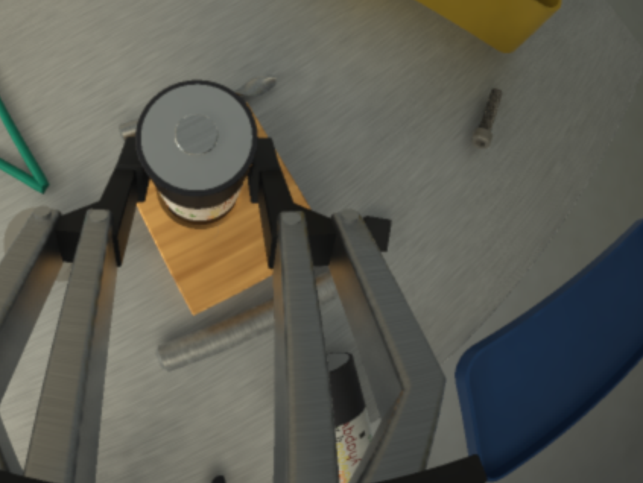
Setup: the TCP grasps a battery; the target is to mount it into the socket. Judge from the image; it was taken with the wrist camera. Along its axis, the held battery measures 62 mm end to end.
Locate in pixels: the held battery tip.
[200, 180]
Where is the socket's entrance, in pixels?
[200, 185]
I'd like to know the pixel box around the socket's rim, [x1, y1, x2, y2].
[160, 147, 239, 224]
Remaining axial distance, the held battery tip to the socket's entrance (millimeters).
Can't tell exactly when looking along the axis: probably 4 to 23 mm. A look from the side would settle it.
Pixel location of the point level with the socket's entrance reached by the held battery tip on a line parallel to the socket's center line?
[200, 185]
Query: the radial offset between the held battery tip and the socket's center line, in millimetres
0.2 mm
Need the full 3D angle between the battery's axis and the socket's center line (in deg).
0°
